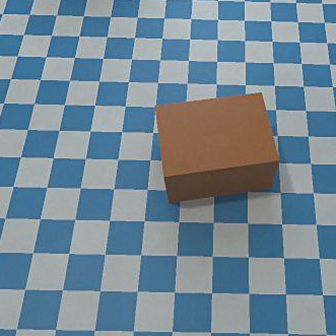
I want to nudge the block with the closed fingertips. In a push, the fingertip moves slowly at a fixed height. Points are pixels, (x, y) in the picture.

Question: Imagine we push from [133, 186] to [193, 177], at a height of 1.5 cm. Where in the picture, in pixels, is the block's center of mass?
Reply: [214, 148]

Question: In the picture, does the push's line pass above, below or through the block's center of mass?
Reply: Below it

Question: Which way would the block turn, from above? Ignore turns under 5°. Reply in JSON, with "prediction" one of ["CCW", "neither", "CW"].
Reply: {"prediction": "CCW"}
